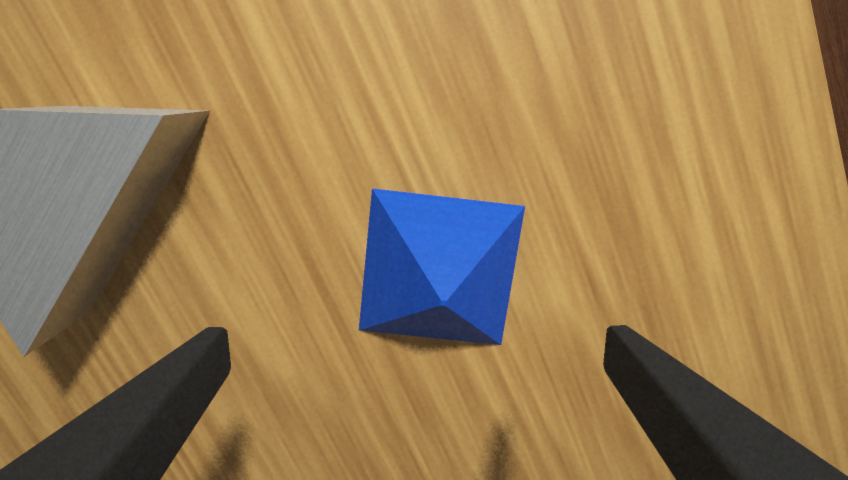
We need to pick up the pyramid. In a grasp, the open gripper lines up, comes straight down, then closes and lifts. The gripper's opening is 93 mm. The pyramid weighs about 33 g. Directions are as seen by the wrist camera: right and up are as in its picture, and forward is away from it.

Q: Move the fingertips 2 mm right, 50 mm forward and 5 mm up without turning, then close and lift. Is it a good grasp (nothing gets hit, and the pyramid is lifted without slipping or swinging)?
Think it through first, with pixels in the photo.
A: Open fingertips: (287, 304) and (561, 303)
Their height above the table: 24 mm
Way in: clear.
The fingers overlap it by 9 mm from their tips.
They meet a corner or a slope.
That's too steep for friction to hold.
Answer: No
